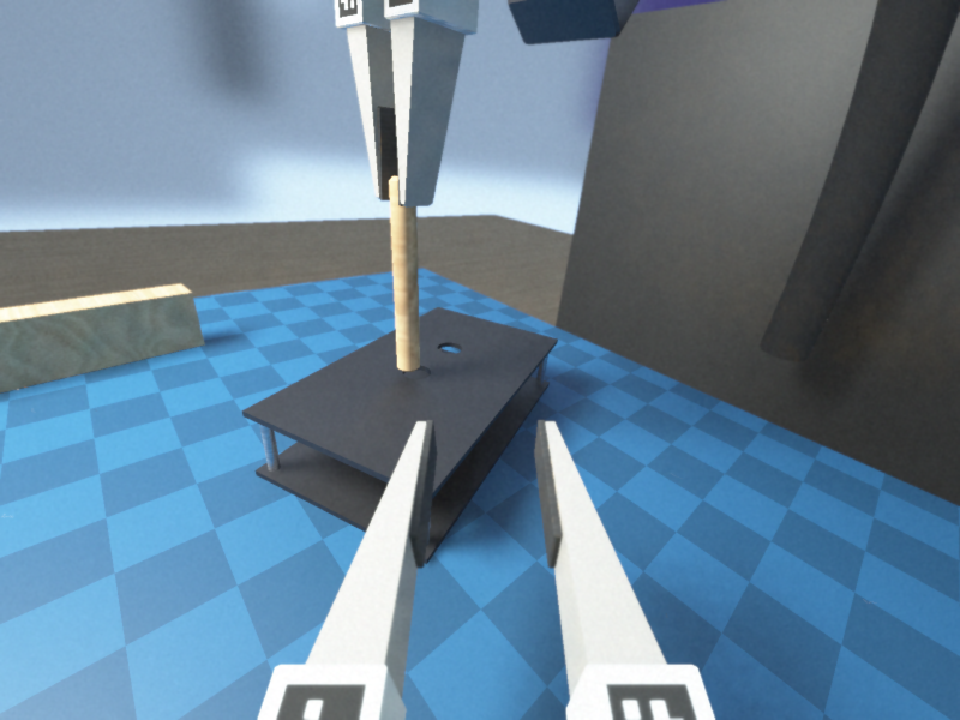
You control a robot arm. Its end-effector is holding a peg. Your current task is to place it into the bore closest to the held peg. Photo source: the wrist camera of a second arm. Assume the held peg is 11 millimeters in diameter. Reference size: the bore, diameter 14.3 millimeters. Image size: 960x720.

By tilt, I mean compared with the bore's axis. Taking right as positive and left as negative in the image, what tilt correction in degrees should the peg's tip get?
-2°
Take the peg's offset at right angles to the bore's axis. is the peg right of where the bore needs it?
no
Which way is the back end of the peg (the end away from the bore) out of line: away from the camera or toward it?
Away from the camera
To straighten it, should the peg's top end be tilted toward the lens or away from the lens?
Toward the lens, 3 degrees.
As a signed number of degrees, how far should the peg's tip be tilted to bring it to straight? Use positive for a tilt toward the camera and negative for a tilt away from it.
-3°
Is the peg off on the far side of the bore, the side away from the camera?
No
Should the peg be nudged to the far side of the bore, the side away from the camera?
Yes
